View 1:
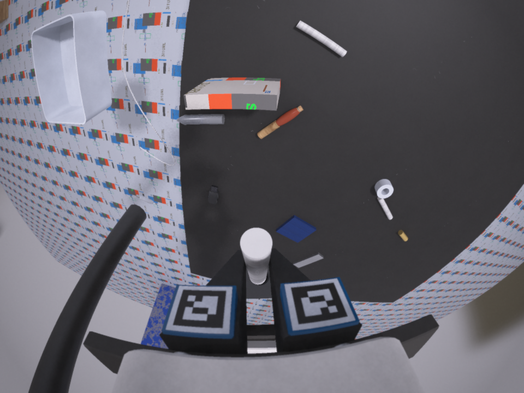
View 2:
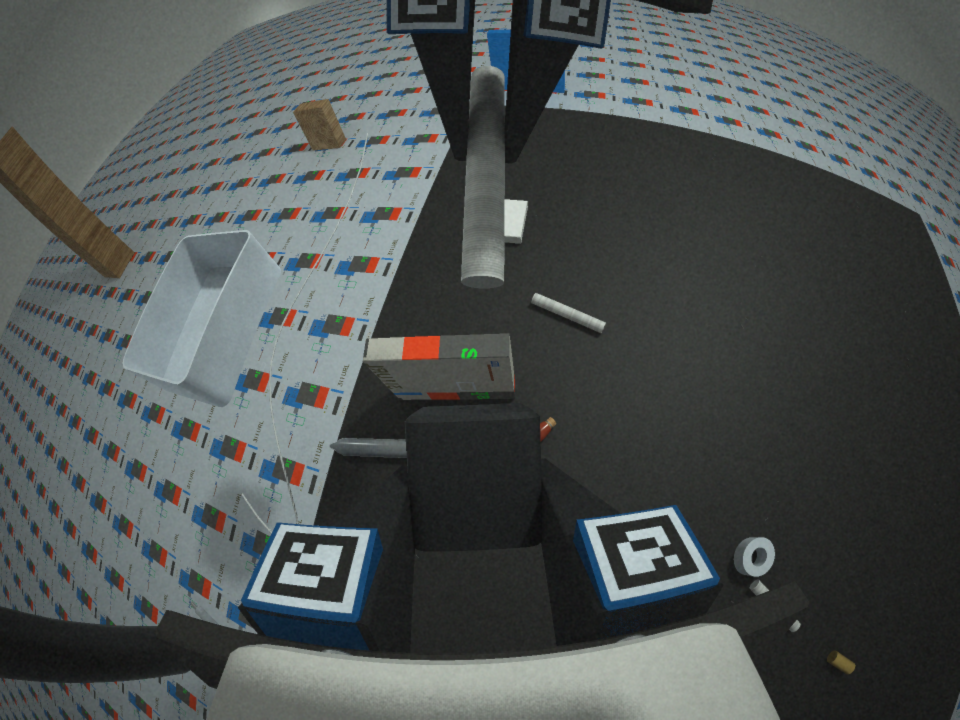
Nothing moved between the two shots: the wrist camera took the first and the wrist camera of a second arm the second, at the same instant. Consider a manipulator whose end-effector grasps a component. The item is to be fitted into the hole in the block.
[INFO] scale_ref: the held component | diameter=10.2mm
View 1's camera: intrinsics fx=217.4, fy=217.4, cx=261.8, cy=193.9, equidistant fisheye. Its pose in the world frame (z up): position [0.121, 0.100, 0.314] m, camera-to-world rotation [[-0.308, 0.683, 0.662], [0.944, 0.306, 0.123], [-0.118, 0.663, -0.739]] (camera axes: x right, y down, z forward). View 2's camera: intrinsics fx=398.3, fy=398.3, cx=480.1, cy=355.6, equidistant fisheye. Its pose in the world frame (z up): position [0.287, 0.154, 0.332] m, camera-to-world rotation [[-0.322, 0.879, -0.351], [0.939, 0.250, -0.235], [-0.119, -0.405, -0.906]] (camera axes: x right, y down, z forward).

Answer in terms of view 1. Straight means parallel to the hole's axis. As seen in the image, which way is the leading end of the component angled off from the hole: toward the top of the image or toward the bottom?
bottom
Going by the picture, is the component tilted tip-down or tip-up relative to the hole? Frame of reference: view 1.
tip-down
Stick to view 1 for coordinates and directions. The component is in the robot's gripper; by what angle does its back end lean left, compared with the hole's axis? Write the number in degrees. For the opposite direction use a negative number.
-4
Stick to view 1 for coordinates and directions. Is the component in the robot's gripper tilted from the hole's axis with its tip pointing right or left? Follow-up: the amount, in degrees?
4° left
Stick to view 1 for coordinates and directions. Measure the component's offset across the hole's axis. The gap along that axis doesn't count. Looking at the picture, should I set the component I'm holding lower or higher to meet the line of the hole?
higher
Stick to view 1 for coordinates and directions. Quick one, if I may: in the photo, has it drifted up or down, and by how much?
Down, 2.6 mm
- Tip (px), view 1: x=257, y=276
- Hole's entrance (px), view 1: x=260, y=276
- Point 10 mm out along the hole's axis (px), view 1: x=259, y=275
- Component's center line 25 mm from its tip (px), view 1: x=257, y=268
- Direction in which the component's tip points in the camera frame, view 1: [-0.01, 0.51, 0.86]
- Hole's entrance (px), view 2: x=486, y=407
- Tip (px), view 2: x=482, y=282
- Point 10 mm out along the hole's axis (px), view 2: x=484, y=365
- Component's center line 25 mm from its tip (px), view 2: x=484, y=190
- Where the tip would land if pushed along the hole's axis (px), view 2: x=487, y=408
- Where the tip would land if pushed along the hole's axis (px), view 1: x=260, y=280
